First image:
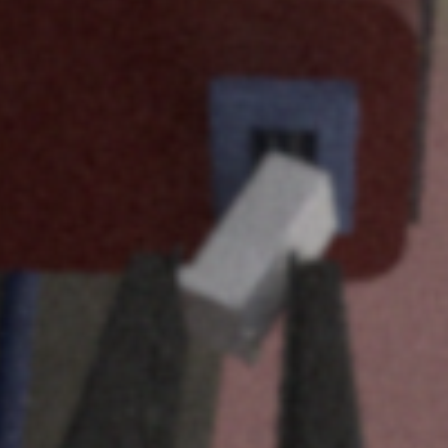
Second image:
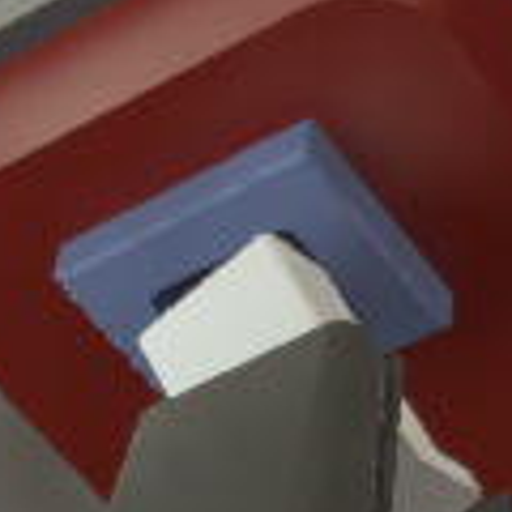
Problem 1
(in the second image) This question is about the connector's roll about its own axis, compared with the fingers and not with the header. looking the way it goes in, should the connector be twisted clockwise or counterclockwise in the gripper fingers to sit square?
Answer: clockwise
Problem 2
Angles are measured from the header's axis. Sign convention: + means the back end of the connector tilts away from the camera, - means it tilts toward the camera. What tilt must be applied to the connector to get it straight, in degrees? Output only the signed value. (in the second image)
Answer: -9
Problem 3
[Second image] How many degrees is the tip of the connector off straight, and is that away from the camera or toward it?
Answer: 9°, toward the camera
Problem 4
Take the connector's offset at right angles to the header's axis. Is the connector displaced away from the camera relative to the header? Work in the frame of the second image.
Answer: No
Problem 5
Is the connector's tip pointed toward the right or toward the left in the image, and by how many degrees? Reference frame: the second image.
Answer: Toward the left, 32°
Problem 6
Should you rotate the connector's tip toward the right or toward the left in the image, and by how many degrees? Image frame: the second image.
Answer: Toward the right, 32°
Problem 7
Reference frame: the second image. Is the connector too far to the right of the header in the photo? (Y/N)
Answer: N
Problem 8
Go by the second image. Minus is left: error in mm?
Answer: -1 mm
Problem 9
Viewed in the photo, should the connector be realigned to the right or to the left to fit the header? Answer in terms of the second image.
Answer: Right
